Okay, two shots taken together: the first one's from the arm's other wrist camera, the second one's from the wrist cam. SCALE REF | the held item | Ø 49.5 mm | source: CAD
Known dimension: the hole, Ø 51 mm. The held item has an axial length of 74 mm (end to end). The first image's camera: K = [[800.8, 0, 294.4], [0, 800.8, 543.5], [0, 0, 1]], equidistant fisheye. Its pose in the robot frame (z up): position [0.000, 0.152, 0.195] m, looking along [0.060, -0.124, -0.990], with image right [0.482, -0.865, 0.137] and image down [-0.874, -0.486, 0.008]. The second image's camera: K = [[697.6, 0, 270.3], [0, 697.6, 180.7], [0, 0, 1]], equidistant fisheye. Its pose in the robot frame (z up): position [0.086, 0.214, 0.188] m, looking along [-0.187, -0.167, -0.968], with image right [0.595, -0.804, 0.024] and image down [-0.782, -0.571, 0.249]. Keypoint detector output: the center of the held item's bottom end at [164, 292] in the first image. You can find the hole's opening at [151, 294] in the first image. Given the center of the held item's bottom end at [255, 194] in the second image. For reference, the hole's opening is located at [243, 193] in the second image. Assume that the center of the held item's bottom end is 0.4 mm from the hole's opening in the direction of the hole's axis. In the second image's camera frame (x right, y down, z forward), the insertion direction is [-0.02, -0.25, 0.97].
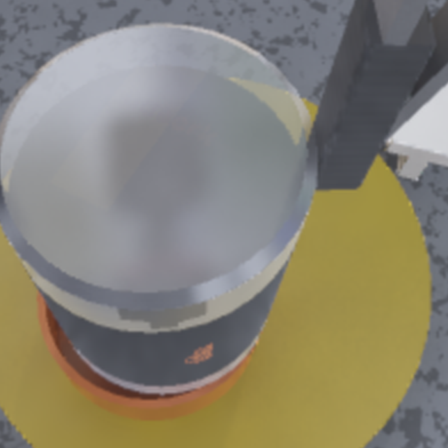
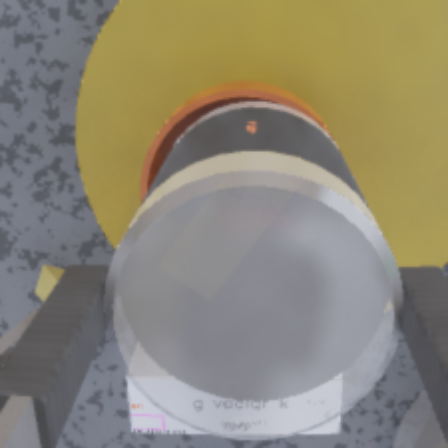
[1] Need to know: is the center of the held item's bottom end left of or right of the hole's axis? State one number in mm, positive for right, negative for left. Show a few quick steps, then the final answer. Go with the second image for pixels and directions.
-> Leading end at [255, 194], hole at [243, 193]
Gap along the axis ≈ 0.4 mm
Pushed straight in, it lands at [255, 193]
Its miss has a component of 11.6 px right
Scale that way ≈ 3.83 px/mm
Offset = 11.6 / 3.83 = 3.0 mm
Final answer: +3.0

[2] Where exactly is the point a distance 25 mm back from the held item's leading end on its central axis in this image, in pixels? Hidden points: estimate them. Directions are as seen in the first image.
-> [161, 257]

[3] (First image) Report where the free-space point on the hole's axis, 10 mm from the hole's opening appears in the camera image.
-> [150, 281]

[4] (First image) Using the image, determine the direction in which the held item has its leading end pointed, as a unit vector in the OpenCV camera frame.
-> [-0.13, -0.02, 0.99]

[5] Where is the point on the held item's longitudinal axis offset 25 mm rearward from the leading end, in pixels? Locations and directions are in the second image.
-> [254, 224]

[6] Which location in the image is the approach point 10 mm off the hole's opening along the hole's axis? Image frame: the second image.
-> [243, 204]

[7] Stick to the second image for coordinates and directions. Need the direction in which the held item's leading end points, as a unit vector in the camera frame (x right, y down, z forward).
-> [-0.02, -0.26, 0.97]

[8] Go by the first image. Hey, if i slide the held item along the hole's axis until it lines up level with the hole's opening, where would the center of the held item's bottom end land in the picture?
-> [164, 292]

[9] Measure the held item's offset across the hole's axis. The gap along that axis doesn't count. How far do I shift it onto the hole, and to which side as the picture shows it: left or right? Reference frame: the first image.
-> 3.0 mm to the left
